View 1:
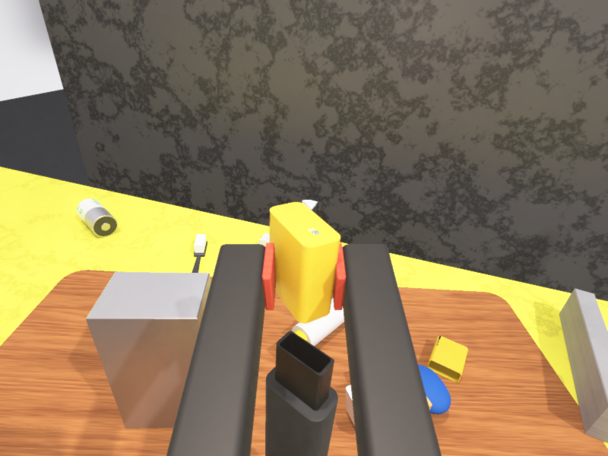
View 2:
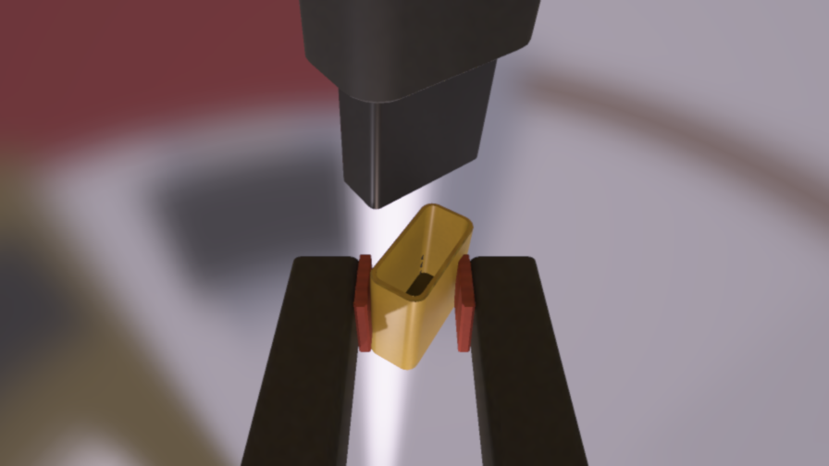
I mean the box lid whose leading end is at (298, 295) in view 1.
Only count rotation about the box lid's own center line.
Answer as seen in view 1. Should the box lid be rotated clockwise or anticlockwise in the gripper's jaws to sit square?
clockwise
